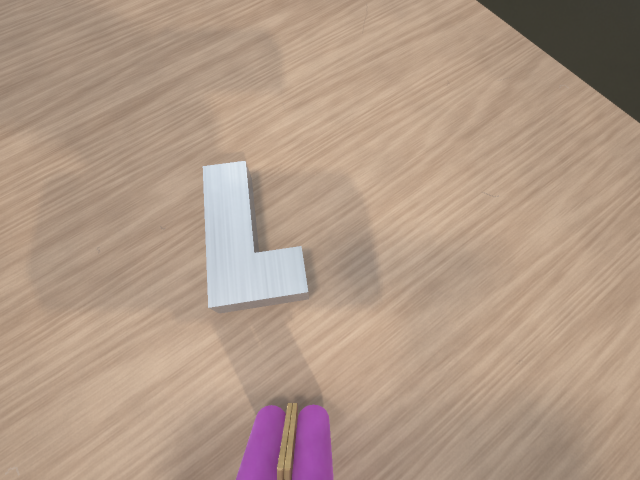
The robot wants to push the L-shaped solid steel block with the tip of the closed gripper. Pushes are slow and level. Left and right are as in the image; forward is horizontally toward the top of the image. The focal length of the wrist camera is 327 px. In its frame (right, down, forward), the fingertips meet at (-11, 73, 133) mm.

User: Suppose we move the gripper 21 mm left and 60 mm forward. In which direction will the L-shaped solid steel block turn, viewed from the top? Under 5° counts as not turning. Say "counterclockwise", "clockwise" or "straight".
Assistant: straight

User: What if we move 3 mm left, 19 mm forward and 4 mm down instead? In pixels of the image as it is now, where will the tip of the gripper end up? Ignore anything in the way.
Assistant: (287, 370)

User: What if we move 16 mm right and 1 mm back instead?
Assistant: (333, 423)

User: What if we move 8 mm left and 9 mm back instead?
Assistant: (272, 445)
